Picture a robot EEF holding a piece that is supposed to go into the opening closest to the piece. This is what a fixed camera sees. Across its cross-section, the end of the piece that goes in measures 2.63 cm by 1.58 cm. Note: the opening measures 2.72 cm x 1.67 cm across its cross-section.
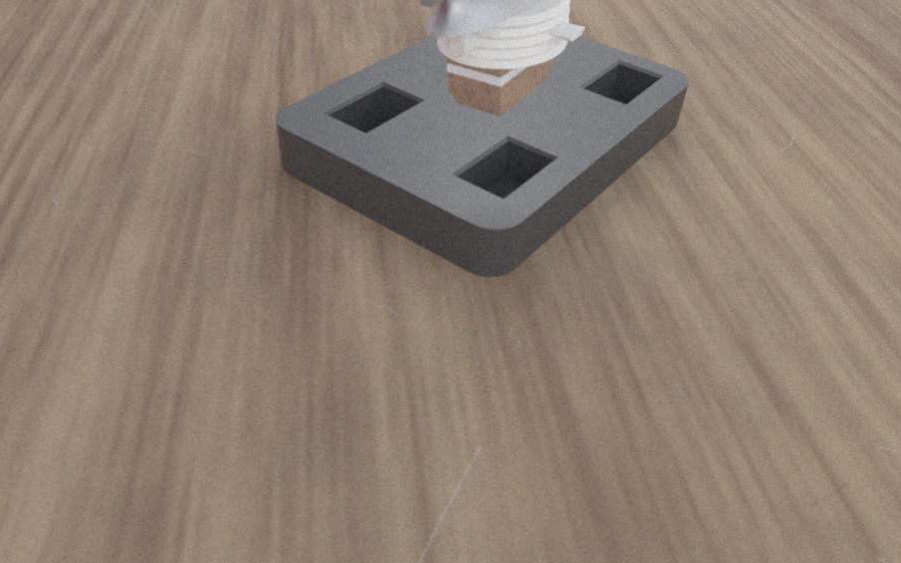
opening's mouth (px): (506, 165)
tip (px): (500, 93)
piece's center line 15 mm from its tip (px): (501, 38)
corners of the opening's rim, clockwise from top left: (456, 174), (508, 138), (553, 157), (503, 196)
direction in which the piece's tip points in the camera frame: [0.03, 0.73, 0.68]
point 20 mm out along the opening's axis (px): (513, 105)
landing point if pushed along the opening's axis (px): (491, 177)
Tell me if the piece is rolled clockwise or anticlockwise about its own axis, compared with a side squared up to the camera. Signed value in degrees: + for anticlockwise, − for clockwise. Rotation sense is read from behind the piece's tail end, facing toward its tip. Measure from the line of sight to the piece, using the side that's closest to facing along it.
-31
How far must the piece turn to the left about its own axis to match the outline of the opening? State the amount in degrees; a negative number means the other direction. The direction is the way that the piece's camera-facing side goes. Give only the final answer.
3
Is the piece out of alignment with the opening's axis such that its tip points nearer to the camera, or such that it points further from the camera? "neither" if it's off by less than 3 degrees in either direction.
neither
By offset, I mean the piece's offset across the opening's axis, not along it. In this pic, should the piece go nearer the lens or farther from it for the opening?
Farther
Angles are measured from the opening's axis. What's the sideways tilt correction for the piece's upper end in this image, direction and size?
Right, 5°
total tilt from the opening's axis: 5 degrees
